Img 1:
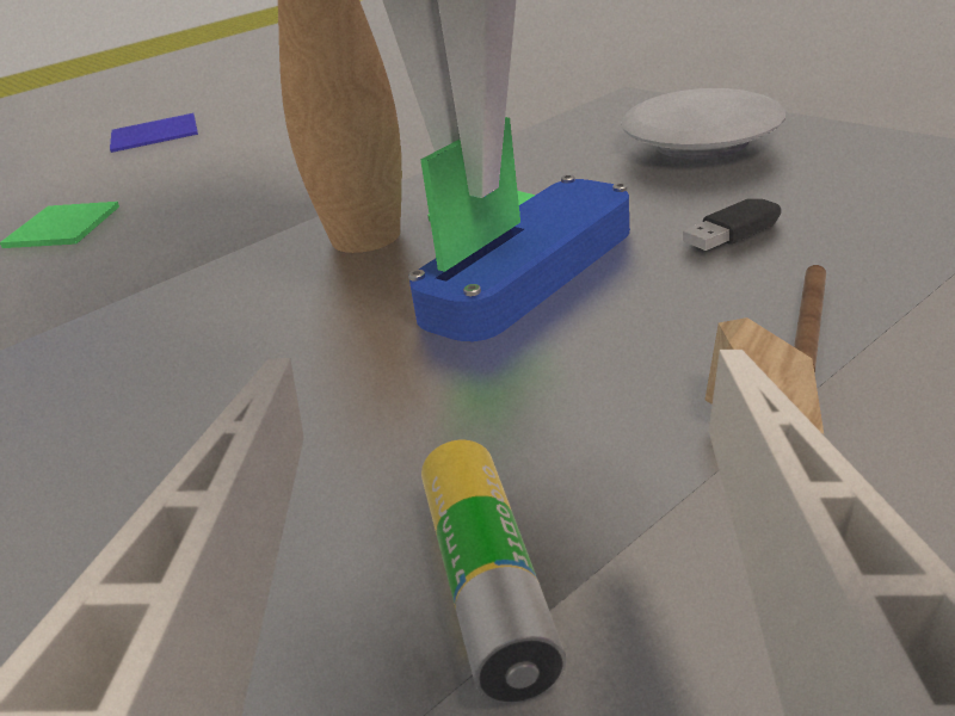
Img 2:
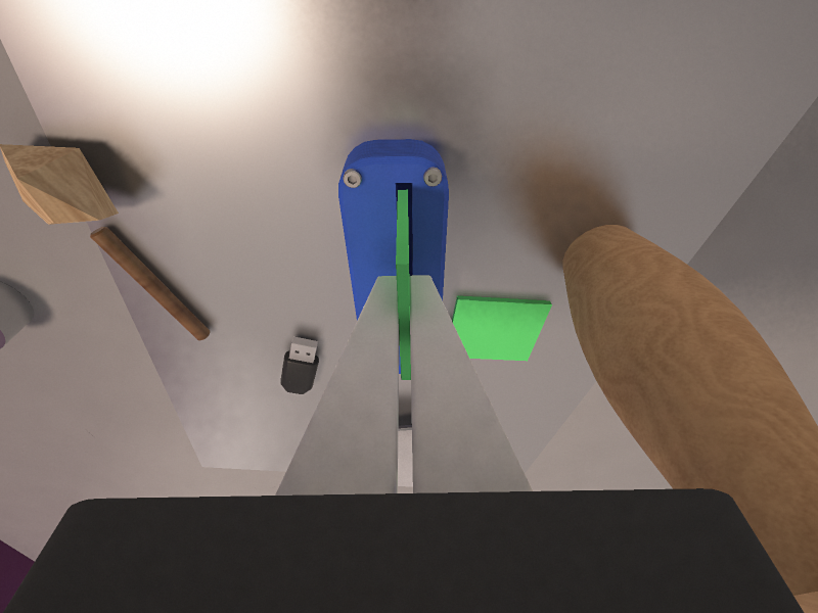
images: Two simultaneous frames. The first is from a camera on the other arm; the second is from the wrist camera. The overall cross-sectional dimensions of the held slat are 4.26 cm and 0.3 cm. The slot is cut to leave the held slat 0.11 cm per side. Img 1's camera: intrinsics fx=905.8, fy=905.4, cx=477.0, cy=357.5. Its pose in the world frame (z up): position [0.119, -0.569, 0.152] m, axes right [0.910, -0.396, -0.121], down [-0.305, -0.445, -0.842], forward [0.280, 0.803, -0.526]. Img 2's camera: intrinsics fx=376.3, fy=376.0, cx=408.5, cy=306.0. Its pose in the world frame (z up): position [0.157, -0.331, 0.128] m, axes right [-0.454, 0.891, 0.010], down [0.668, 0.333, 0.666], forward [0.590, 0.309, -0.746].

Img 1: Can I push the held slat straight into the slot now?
Yes. It's lined up and straight, so push it straight in.

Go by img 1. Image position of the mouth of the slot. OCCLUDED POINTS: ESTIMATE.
[481, 252]

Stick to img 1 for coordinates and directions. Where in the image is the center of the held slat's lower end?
[481, 245]

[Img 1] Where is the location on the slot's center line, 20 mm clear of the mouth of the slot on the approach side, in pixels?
[474, 199]

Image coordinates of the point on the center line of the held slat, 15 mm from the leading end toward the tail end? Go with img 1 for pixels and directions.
[475, 205]

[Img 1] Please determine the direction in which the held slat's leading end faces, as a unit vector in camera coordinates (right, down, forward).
[0.12, 0.84, 0.52]

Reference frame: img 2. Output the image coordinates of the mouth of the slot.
[405, 245]

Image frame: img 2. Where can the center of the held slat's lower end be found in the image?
[404, 249]

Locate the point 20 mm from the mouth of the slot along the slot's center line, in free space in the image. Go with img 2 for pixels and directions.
[405, 280]

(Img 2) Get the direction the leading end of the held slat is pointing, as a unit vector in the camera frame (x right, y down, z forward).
[-0.01, -0.67, 0.74]

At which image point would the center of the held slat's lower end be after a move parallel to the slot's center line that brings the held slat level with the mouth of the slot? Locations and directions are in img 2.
[404, 244]

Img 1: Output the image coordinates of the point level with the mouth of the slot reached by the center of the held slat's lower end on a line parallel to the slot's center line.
[482, 253]
